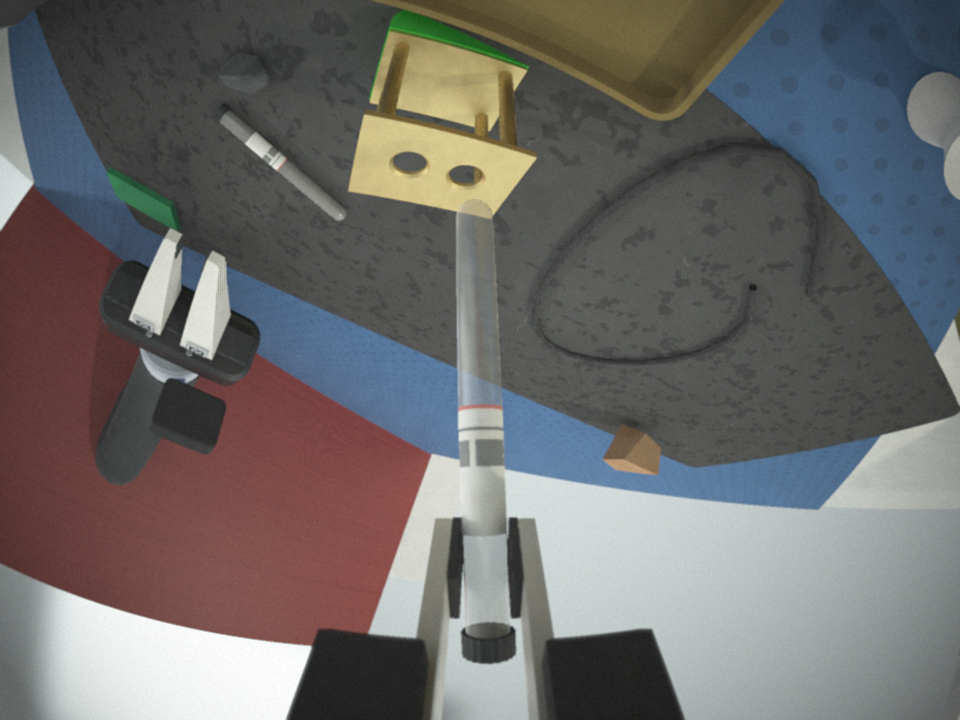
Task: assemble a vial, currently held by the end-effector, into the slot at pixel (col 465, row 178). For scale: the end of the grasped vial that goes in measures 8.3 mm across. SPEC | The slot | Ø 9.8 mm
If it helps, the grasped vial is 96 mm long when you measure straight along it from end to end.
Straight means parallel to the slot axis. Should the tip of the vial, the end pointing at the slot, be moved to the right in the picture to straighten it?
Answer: Yes
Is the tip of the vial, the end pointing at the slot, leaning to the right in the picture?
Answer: No
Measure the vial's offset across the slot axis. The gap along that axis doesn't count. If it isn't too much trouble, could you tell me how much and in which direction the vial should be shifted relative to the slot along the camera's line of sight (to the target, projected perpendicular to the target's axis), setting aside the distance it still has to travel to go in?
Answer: 14 mm away from the camera
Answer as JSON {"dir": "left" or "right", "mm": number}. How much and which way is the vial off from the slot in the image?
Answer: {"dir": "right", "mm": 2}
